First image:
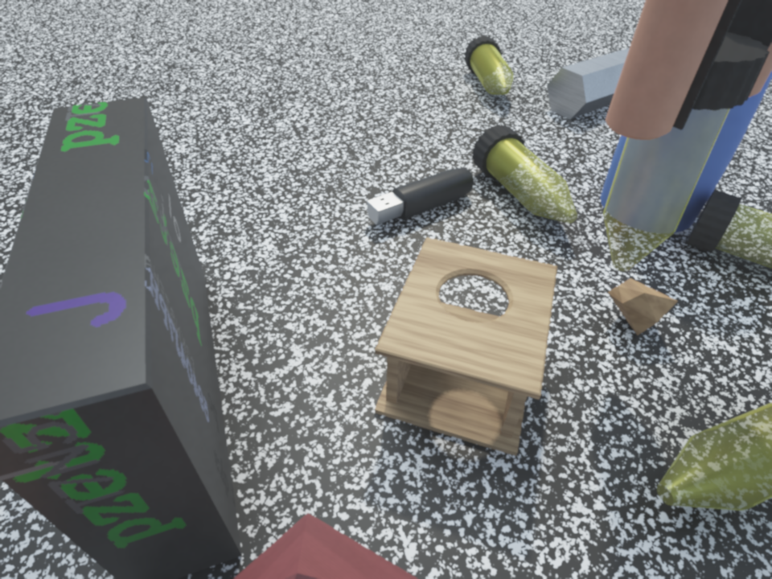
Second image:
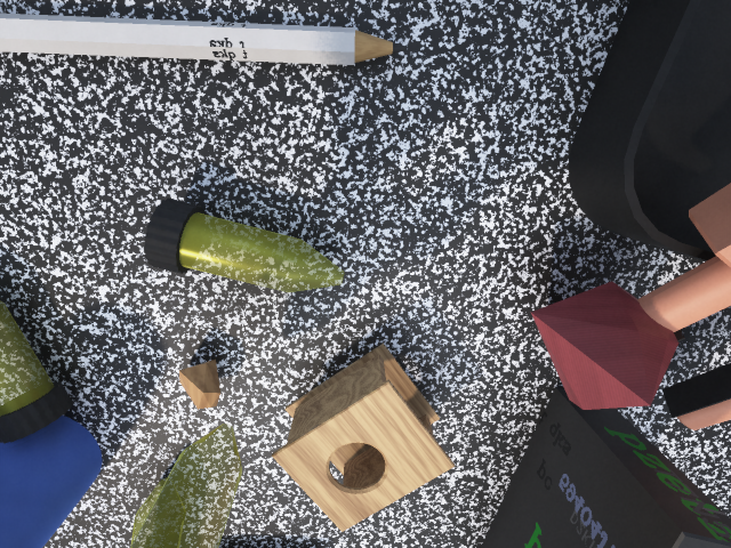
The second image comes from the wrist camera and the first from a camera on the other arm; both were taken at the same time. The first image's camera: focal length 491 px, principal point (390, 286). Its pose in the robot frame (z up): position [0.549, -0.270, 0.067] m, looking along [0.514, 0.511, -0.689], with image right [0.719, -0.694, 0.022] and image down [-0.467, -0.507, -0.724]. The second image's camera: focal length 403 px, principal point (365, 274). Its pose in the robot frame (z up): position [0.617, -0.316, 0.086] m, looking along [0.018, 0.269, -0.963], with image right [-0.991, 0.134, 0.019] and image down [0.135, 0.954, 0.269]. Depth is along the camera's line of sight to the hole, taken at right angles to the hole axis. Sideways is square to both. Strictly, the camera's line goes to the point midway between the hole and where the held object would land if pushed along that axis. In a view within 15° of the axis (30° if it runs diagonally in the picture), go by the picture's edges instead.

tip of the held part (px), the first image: (621, 266)
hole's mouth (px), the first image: (474, 294)
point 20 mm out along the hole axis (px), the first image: (486, 233)
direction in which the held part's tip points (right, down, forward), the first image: [0.02, 0.74, 0.67]
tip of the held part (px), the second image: (226, 429)
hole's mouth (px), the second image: (357, 468)
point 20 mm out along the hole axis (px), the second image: (357, 521)
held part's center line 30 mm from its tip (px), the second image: (189, 515)
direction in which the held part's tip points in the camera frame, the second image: [-0.04, -0.31, 0.95]
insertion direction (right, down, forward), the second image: [-0.02, -0.27, 0.96]
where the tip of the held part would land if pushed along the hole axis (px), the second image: (227, 426)
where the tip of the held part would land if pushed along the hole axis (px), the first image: (619, 269)
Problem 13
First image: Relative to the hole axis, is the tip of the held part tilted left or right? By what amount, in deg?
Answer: right, 3°
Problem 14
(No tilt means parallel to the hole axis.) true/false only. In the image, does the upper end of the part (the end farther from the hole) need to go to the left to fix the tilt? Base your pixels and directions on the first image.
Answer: false
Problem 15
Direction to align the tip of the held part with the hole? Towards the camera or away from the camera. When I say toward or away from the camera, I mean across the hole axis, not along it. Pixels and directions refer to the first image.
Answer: towards
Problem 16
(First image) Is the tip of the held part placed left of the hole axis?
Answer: no
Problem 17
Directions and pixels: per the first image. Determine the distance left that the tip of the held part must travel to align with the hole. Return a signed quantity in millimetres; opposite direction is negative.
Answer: +33.7
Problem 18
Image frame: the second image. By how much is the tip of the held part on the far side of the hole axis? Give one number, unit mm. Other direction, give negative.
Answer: -6.5
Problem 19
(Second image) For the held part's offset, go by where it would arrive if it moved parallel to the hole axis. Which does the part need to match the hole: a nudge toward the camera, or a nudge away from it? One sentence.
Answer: It needs a nudge away from the camera.
